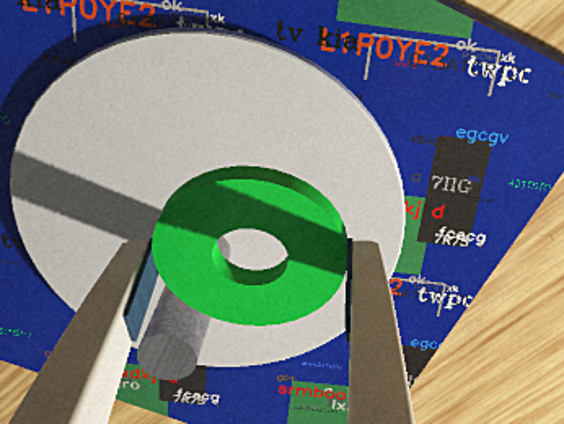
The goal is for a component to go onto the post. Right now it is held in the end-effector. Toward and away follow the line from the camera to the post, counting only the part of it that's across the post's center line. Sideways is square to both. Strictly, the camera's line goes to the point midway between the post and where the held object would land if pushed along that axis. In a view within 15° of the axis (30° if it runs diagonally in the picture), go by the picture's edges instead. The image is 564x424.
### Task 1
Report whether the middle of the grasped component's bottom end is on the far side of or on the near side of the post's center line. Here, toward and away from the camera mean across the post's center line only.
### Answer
near side
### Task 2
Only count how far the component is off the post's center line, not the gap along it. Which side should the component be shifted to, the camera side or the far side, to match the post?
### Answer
The far side, 44.9 mm.
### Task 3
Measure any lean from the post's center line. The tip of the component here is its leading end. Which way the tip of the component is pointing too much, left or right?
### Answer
It points too much to the left.
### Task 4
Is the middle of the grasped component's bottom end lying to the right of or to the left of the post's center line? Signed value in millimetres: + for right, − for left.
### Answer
11.0
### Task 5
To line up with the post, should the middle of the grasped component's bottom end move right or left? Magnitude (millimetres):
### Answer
left, 11.0 mm
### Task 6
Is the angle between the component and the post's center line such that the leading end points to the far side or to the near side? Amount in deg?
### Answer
near side, 6°
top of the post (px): (167, 357)
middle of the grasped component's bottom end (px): (253, 242)
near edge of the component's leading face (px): (279, 170)
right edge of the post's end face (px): (196, 365)
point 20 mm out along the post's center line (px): (143, 420)
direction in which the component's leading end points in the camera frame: [0.00, -0.54, 0.84]
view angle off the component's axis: 42°
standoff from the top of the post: 4.7 mm
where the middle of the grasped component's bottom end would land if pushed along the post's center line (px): (256, 231)
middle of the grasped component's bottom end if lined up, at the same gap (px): (162, 371)
